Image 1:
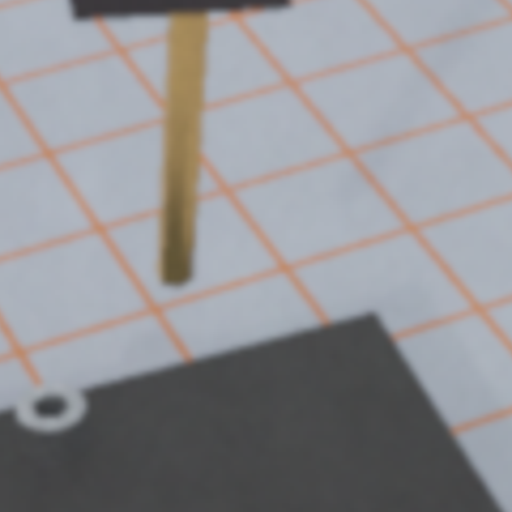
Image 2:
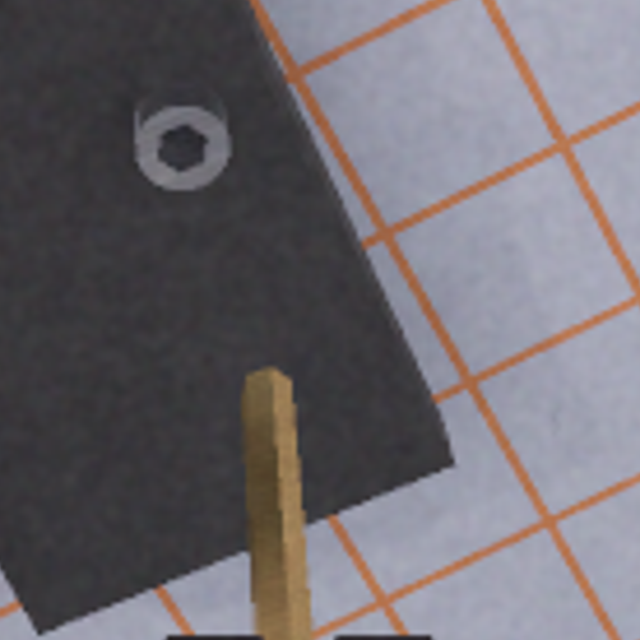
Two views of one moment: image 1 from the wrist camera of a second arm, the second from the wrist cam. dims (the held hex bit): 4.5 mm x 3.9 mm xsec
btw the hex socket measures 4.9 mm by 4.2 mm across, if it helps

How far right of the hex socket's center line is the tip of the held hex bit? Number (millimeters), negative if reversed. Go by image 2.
4.8

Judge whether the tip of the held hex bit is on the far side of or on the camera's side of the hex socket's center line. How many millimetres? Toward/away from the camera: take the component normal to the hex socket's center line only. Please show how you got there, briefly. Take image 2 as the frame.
Image 2: tip at (266, 386), hex socket at (182, 148)
Image 1: tip at (174, 277), hex socket at (50, 406)
Let g be the gap along the axis, d the offset away from image 2's camera, and s the offset to the right in image 2
s ≈ 4.8 mm
In image 2 it looks 20.7 mm out along the axis: 0.43 g + 0.9 d - 0.03 s = 20.7
In image 1 it looks 13.4 mm out along the axis: 0.74 g - 0.06 d + 0.67 s = 13.4
Solving: g = 15.1 mm, d = 16.0 mm
Answer: 16.0 mm to the far side

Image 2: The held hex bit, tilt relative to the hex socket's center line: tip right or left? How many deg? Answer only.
2° right

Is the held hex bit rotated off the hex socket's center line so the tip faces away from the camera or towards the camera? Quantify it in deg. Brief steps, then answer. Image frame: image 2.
Tip at (266, 386)
20 mm back along its center line: (277, 549)
If it were straight, that would be at (285, 528)
The difference has a component of 20.4 px away from the camera
At about 11.06 px/mm, that's 20.4 / 11.06 = 1.8 mm
Its rear end leans asin(1.8 / 20) = 5° that way, so its tip points towards the camera
Answer: 5° towards
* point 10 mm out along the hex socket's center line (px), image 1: (42, 343)
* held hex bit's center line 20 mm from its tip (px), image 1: (182, 141)
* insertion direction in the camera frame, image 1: [0.01, 0.68, 0.73]
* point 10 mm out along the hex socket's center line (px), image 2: (187, 199)
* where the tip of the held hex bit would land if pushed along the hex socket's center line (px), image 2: (253, 299)
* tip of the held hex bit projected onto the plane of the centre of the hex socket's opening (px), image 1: (181, 373)
